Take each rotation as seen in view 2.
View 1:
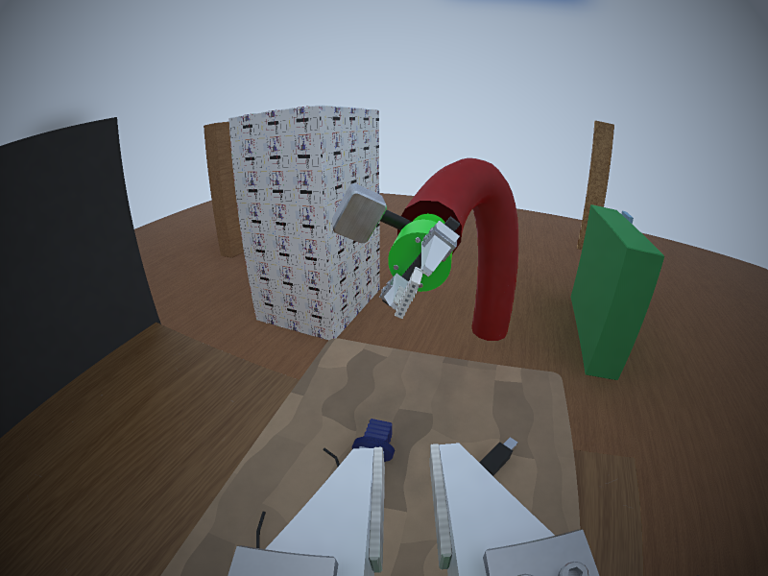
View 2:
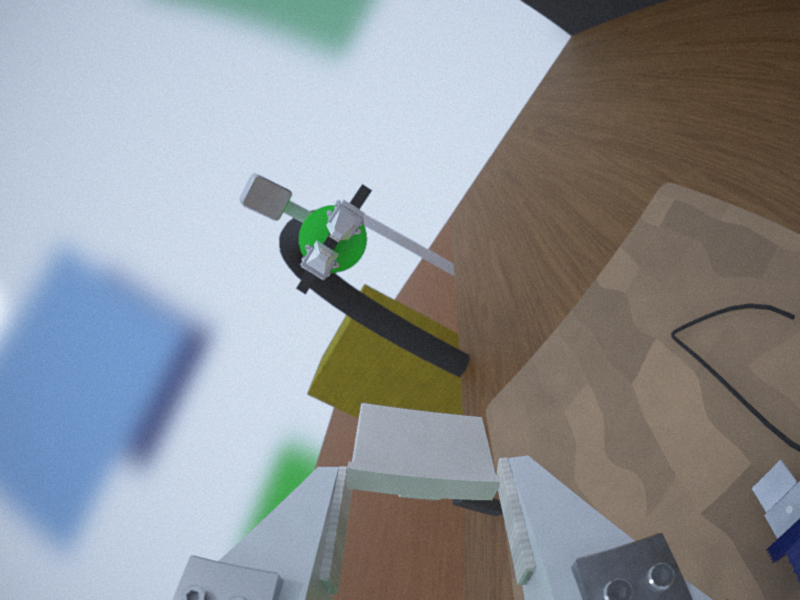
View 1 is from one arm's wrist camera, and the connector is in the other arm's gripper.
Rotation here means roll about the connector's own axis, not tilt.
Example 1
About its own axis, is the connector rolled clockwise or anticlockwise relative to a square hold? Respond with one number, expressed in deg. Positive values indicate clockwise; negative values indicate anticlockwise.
13
